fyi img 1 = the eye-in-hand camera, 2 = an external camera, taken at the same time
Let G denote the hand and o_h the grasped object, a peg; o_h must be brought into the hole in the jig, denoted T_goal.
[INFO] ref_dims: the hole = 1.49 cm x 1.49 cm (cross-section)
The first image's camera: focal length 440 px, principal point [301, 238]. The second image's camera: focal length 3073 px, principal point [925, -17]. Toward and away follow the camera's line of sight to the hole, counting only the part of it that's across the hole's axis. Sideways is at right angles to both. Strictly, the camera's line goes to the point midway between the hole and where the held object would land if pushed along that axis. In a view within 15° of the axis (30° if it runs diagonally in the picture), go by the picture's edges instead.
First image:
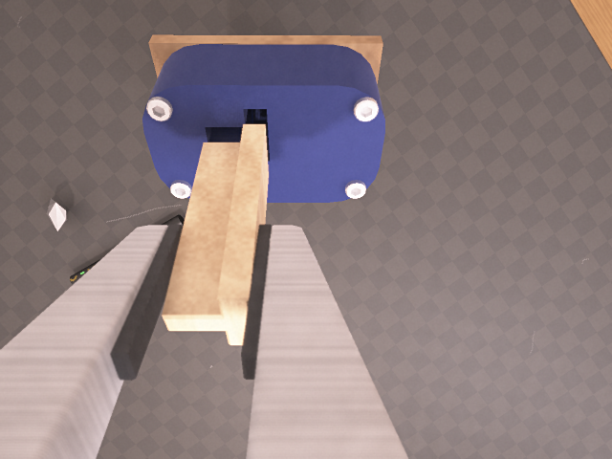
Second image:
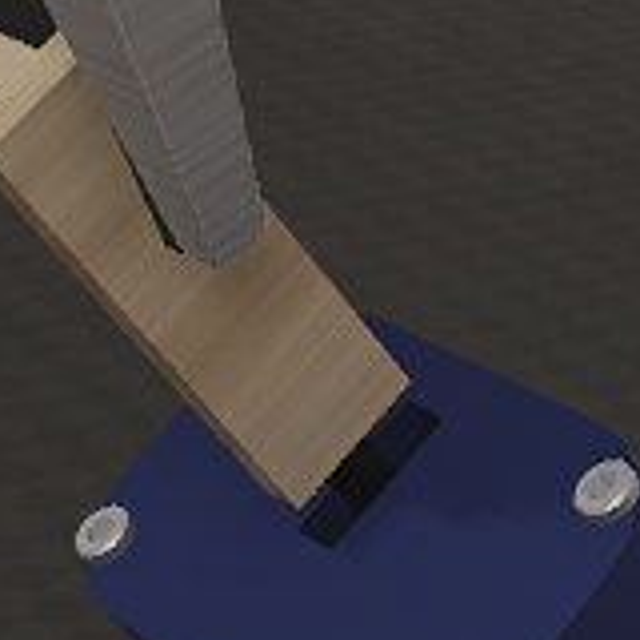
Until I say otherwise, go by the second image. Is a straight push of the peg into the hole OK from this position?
Yes. It's lined up and straight, so slide it straight in.
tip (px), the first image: [236, 149]
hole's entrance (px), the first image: [237, 136]
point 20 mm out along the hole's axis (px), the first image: [228, 192]
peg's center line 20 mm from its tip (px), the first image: [226, 209]
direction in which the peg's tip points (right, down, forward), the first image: [0.00, -0.75, 0.67]
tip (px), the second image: [310, 423]
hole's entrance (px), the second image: [339, 457]
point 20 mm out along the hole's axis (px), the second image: [219, 316]
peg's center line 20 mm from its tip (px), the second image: [187, 278]
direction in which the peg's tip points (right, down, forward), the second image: [0.39, 0.69, 0.61]
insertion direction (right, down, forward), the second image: [0.39, 0.69, 0.61]
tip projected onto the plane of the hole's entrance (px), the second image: [340, 458]
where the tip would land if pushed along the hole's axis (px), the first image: [238, 136]
